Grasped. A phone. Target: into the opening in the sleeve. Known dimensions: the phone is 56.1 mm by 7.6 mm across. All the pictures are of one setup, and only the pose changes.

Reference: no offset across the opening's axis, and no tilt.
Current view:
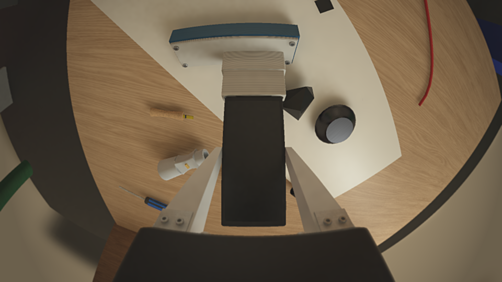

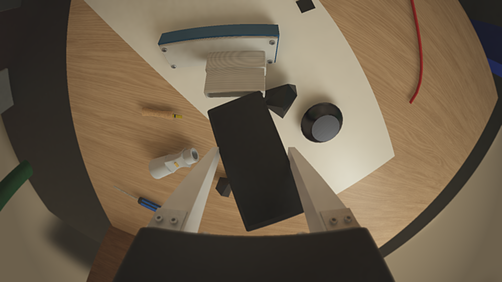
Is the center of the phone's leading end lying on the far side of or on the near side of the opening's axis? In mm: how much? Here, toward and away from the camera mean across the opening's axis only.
3.5 mm to the near side
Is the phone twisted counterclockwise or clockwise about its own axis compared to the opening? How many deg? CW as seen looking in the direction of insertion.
7° counterclockwise
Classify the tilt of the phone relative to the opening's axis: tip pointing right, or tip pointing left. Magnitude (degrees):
20° left
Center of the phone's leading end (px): (233, 101)
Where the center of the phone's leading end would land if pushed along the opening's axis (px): (234, 92)
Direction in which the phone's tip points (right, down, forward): [-0.33, -0.91, 0.23]

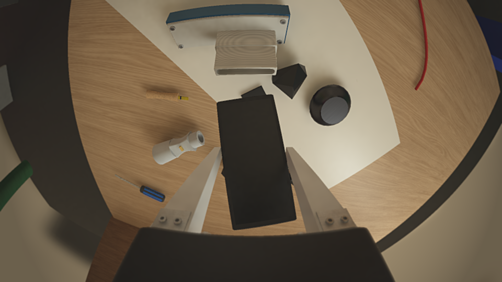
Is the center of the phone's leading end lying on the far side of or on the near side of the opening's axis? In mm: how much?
9.3 mm to the far side
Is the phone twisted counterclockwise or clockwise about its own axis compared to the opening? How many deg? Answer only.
0°
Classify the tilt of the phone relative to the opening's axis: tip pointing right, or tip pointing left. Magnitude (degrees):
9° left
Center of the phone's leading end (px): (244, 98)
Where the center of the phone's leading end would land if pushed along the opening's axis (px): (245, 76)
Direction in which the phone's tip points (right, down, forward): [-0.15, -0.96, 0.24]

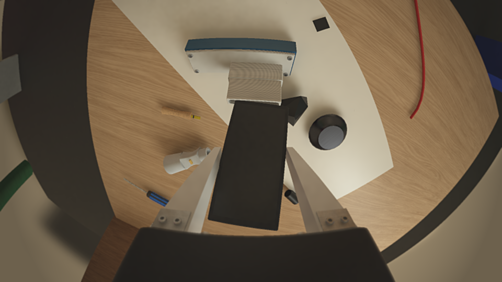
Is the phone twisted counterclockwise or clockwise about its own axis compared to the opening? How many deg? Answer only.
0°
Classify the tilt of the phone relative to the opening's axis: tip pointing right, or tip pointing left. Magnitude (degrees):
5° right
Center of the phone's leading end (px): (261, 104)
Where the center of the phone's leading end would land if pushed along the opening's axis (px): (262, 95)
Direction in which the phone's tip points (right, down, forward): [0.15, -0.88, 0.45]
